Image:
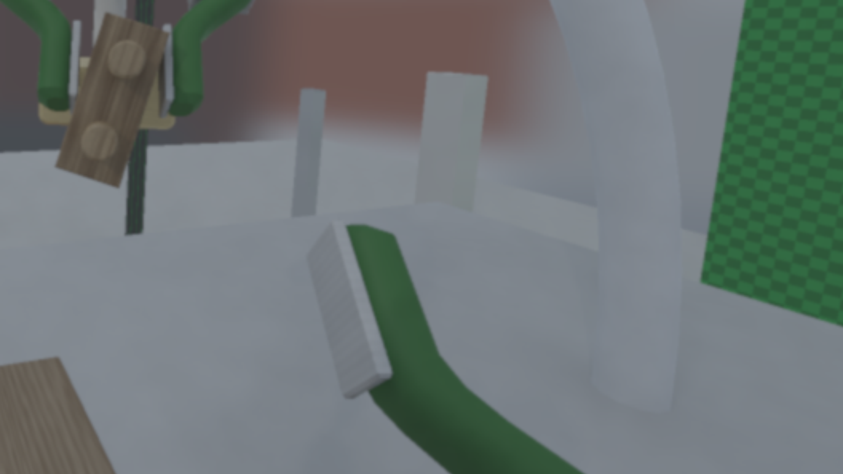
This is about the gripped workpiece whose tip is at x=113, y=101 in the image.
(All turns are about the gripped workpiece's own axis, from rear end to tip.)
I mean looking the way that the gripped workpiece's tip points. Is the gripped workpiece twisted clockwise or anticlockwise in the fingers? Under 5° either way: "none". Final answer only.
Anticlockwise
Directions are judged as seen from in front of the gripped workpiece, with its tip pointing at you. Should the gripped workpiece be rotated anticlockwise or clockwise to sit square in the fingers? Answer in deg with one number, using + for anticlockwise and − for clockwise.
16
